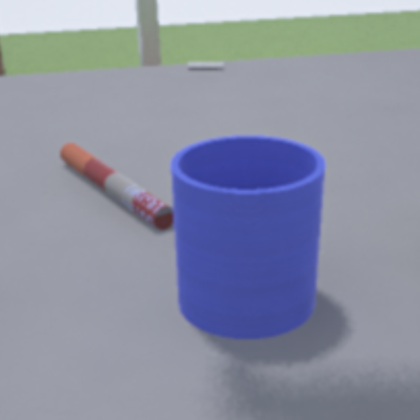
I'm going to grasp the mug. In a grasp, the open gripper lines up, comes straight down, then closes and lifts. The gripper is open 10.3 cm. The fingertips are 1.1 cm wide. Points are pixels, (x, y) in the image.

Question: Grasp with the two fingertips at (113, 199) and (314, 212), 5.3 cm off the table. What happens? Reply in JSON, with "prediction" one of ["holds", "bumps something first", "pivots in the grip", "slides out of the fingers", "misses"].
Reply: {"prediction": "bumps something first"}
